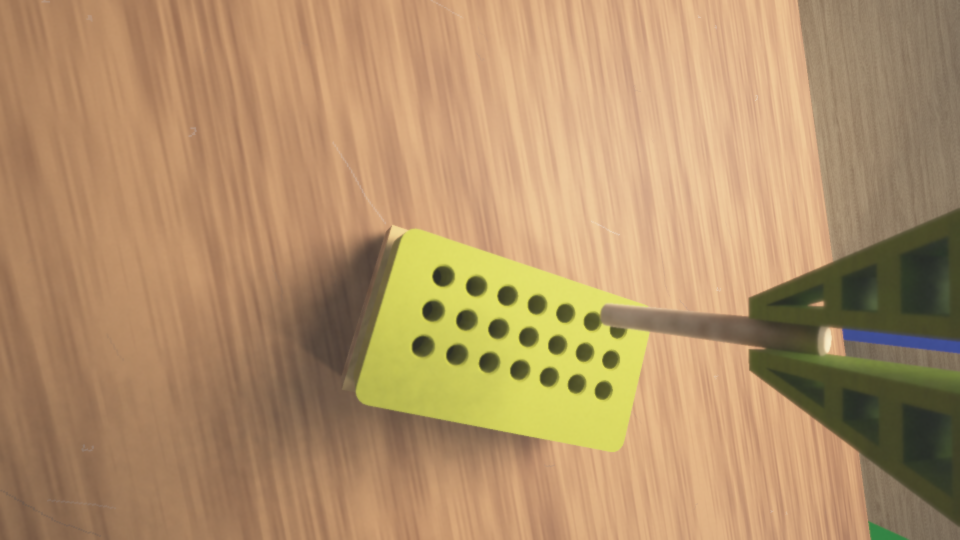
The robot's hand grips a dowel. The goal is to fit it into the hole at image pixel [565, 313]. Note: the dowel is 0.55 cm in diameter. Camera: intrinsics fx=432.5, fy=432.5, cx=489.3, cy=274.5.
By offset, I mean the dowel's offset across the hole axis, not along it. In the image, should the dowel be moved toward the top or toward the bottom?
Bottom

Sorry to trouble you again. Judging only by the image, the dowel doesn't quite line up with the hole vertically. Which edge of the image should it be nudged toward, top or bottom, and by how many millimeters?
Bottom, 1.3 mm

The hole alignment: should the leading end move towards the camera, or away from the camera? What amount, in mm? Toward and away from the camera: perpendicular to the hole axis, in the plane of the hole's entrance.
4.9 mm away

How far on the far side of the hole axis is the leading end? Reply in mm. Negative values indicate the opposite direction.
-4.9

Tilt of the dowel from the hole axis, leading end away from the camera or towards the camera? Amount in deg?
20 degrees towards

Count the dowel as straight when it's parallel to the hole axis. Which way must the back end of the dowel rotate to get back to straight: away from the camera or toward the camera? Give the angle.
Toward the camera, 20°
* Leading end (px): [604, 314]
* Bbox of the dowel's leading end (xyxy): [599, 305, 609, 322]
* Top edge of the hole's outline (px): [566, 304]
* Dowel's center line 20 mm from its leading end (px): [684, 323]
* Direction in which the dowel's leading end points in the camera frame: [-0.63, -0.03, 0.77]
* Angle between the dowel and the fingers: 25 degrees
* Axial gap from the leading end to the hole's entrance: 27.8 mm
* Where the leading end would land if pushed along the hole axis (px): [551, 307]
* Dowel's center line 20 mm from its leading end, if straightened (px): [662, 321]
